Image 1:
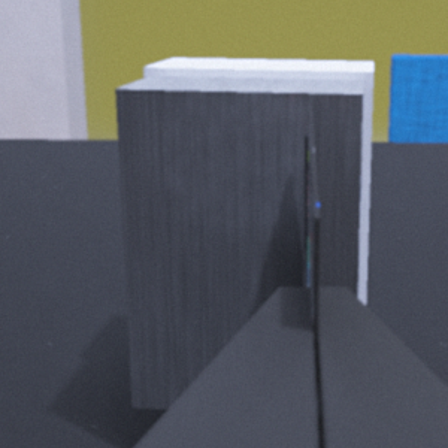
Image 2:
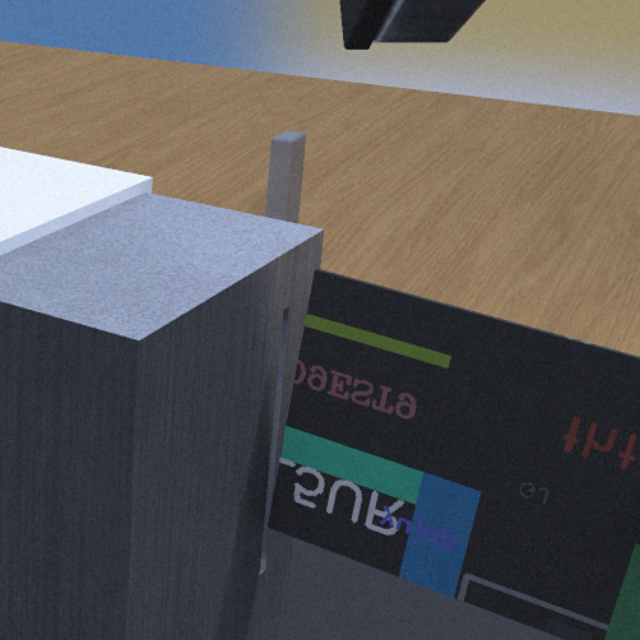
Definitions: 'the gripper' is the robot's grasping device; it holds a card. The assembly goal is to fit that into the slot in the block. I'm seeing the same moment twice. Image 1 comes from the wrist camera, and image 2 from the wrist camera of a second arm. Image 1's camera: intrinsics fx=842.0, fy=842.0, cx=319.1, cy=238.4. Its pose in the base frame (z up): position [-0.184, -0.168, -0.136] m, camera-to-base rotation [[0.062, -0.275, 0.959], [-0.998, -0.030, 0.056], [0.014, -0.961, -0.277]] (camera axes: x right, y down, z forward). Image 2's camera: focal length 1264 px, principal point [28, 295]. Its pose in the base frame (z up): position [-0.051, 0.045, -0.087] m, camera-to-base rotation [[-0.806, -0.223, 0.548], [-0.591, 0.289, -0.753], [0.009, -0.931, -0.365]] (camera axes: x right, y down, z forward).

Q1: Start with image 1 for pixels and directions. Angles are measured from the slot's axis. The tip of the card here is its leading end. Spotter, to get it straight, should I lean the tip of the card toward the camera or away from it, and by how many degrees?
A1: Away from the camera, 3.2°
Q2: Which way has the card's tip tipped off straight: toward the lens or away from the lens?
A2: Toward the lens, by 3.2°.
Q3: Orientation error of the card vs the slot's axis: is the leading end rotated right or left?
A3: Left
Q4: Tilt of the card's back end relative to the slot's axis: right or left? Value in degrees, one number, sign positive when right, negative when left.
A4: 6.0
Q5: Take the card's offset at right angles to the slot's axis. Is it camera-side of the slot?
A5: Yes.
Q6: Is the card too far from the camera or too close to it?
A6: Too close to the camera, by 9.1 mm.
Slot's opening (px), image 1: [308, 238]
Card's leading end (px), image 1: [309, 206]
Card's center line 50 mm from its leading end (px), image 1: [312, 282]
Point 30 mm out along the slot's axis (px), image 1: [298, 272]
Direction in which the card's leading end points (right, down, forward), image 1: [-0.02, -0.35, 0.94]
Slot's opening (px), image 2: [273, 445]
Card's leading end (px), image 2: [290, 403]
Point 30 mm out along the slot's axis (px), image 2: [430, 495]
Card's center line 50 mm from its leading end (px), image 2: [574, 496]
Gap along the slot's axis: 2.3 mm
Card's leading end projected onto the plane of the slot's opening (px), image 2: [278, 400]
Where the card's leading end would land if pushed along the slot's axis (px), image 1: [310, 204]
